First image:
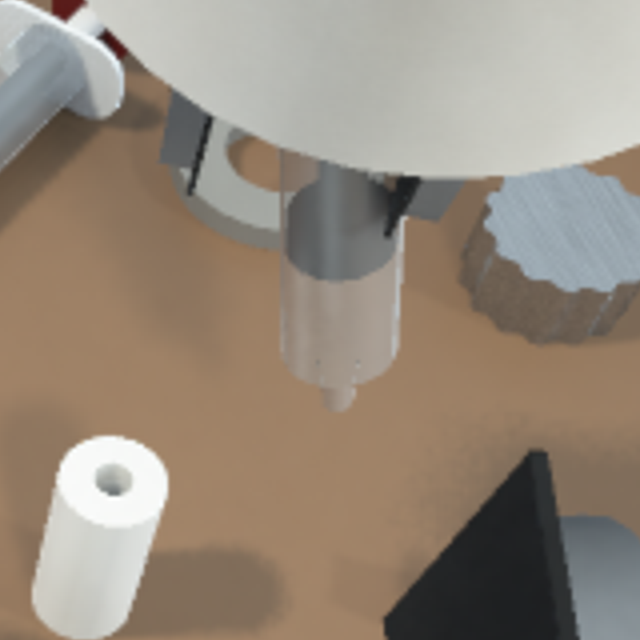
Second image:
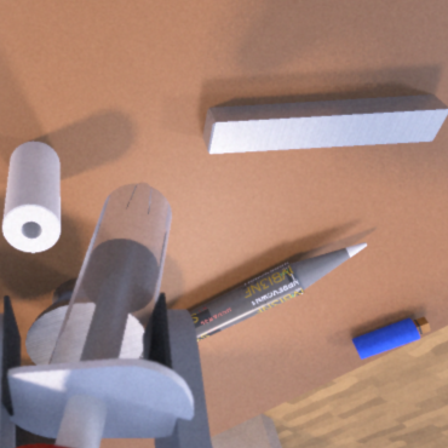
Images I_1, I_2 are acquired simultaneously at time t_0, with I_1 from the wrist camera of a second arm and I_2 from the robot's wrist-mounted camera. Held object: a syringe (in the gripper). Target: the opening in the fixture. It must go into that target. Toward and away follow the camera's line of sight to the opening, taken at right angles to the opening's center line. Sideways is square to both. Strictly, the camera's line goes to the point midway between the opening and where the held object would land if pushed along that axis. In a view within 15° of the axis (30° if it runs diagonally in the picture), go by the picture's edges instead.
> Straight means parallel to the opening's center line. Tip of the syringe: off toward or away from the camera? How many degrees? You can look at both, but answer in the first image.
Toward, 1.5°

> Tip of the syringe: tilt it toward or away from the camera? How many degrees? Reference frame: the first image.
Away, 1.5°

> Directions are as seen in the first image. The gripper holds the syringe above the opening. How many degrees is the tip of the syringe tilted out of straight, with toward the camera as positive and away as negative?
+1.5°

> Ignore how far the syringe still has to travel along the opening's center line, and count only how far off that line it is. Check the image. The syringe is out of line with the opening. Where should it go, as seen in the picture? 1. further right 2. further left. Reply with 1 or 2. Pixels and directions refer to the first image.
2

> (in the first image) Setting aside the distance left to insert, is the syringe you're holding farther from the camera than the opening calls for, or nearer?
Farther

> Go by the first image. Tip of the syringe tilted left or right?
Right

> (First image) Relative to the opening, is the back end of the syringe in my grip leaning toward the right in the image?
No
